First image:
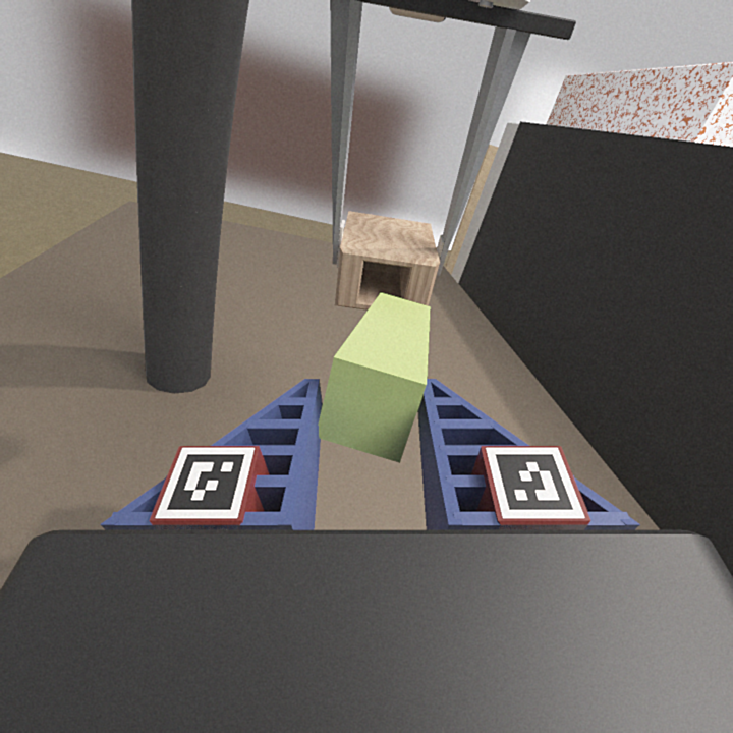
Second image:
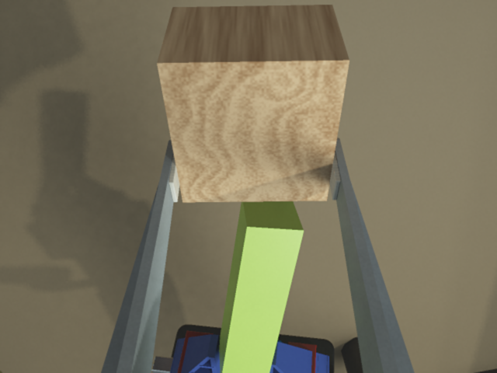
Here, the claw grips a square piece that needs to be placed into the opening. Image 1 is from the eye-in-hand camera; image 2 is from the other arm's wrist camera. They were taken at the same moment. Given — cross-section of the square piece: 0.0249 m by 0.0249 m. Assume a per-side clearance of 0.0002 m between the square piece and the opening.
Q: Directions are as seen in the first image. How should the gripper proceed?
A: Tilt the square piece's back end 6 degrees right and 19 degrees away from the camera, pivoting on its leading end. Roll it 5 degrees counterclockwise, as seen from its back end. Move the square piece 8 mm left and 5 mm towards the camera. Then guide it straight in.

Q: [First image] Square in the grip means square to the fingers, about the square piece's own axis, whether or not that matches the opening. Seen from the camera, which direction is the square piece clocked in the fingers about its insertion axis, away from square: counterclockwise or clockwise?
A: clockwise
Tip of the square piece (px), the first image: [398, 323]
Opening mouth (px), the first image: [383, 285]
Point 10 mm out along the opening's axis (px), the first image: [383, 294]
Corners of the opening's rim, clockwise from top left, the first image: [363, 261], [410, 268], [401, 308], [357, 302]
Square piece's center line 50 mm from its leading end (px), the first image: [387, 355]
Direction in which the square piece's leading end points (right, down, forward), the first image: [0.15, -0.33, 0.93]
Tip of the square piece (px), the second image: [271, 213]
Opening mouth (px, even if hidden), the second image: [252, 172]
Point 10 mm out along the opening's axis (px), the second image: [252, 189]
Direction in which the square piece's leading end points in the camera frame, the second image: [0.14, -0.88, -0.46]
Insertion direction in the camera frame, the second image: [-0.02, -0.70, -0.71]
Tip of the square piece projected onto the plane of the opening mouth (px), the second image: [272, 165]
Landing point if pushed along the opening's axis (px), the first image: [397, 294]

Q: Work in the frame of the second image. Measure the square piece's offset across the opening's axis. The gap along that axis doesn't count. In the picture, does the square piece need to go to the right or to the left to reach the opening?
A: It needs to go to the left.

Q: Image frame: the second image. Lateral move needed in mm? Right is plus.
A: -8 mm

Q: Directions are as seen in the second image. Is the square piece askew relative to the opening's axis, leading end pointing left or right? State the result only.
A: Right

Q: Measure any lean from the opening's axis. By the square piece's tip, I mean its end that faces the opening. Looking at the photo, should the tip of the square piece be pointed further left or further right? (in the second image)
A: It should be pointed further left.

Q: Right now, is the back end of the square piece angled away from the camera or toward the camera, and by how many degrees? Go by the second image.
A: Toward the camera, 18 degrees
